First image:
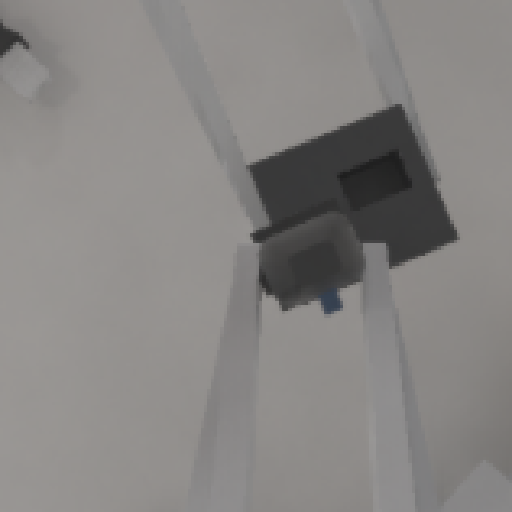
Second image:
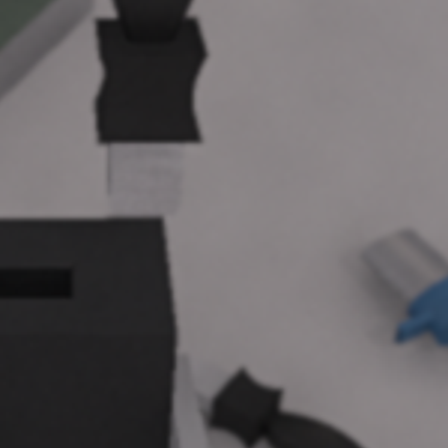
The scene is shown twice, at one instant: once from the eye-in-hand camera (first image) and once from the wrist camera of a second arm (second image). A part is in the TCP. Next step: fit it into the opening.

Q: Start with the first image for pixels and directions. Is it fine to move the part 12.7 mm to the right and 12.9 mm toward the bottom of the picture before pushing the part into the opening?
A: No. That move goes the wrong way. Tilt the part's back end 4° toward the top of the picture, pivoting on its tip. Move the part 12.7 mm to the right and 12.9 mm toward the top of the picture. Then slide it straight in.
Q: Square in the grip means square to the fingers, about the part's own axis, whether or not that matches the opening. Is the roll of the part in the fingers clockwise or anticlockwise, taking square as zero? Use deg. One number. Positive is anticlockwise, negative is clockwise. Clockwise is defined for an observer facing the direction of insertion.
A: 23
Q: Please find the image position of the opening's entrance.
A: [375, 180]
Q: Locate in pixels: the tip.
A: [305, 249]
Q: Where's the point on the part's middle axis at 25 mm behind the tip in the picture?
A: [308, 254]
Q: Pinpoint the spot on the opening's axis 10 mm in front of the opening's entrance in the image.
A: [377, 174]
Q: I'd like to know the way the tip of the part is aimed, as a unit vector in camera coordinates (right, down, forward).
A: [-0.03, 0.11, 0.99]
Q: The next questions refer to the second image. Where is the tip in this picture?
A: [143, 207]
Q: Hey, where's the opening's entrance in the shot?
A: [31, 281]
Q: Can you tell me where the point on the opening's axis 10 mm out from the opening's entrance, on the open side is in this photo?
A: [29, 227]
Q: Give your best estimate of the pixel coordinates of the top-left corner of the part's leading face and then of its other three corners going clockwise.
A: [114, 199], [170, 198], [173, 215], [115, 216]
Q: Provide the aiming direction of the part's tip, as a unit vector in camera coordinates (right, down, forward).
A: [0.01, 0.83, 0.56]
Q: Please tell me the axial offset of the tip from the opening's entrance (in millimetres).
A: 8.1
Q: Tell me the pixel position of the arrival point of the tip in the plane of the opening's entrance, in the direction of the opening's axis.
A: [141, 250]
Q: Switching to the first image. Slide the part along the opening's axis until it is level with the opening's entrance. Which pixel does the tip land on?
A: [305, 251]
